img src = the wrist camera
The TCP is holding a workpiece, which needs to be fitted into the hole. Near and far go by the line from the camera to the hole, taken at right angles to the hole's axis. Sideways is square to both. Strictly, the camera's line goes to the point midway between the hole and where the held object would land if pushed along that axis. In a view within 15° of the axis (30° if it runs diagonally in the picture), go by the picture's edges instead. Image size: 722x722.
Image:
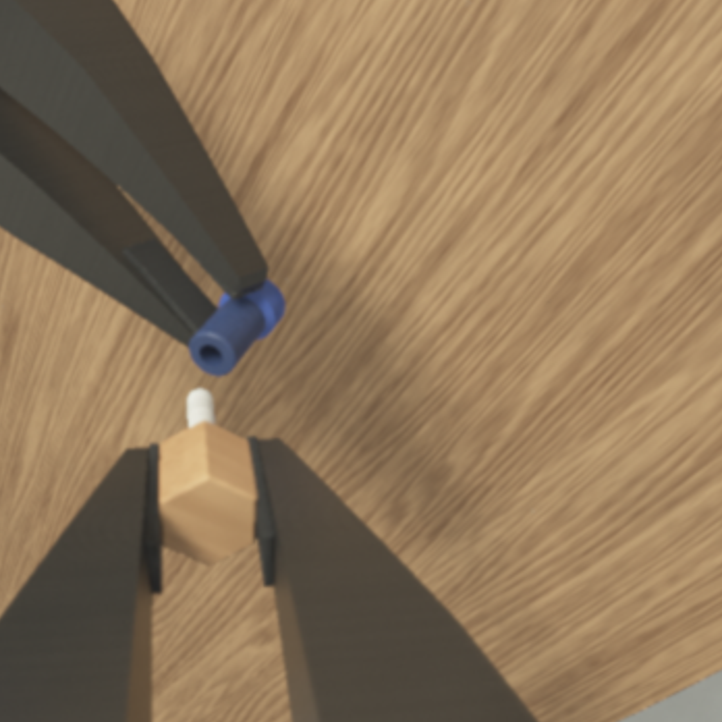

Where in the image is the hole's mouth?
[211, 355]

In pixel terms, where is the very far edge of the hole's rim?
[205, 363]

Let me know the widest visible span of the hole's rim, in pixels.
26 px

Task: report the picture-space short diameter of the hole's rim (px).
19 px

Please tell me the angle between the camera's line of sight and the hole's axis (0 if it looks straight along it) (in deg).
43°

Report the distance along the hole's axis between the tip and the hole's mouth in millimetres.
7.5 mm

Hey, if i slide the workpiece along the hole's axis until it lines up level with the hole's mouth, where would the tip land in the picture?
[215, 380]

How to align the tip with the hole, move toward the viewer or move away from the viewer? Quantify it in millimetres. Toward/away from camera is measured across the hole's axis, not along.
Toward, 5.1 mm

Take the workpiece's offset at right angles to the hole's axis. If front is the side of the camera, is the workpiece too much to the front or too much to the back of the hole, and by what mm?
Too much to the back, 5.1 mm.

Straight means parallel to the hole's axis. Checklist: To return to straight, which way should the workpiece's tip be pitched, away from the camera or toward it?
The tip should be pitched 27° toward the camera.

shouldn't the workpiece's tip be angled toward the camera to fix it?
yes

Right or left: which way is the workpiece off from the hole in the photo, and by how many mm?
Right, 4.2 mm

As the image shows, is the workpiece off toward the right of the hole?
Yes

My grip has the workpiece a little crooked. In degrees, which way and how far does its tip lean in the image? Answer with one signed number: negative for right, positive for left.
16°

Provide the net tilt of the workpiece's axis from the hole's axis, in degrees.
31°
